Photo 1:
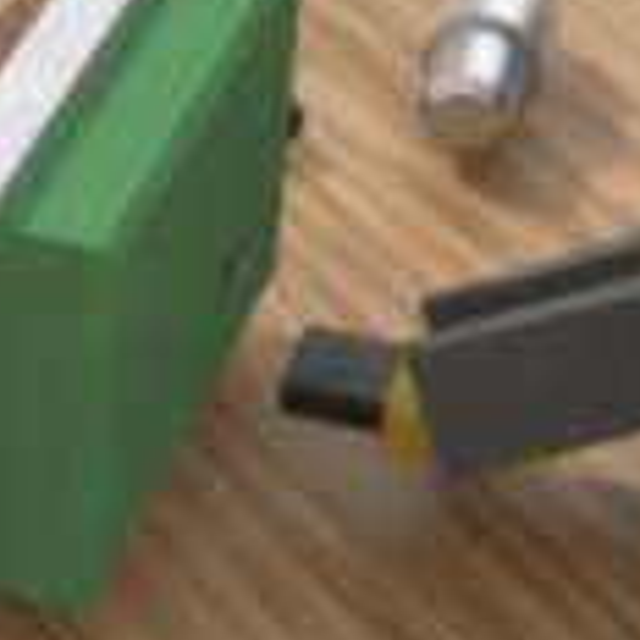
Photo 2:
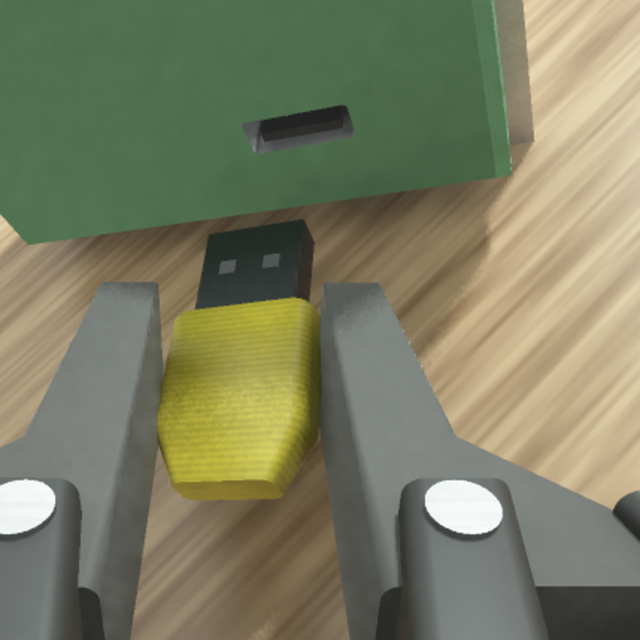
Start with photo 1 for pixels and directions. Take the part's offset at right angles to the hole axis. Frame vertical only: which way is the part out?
Toward the bottom
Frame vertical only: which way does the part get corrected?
Toward the top
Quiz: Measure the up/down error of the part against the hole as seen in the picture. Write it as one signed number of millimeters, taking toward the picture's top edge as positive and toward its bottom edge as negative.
-9.4 mm
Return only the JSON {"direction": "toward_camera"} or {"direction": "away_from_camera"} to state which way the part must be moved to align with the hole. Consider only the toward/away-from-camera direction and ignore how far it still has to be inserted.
{"direction": "away_from_camera"}
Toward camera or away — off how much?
0.8 mm toward the camera.
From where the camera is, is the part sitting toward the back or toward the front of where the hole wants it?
front
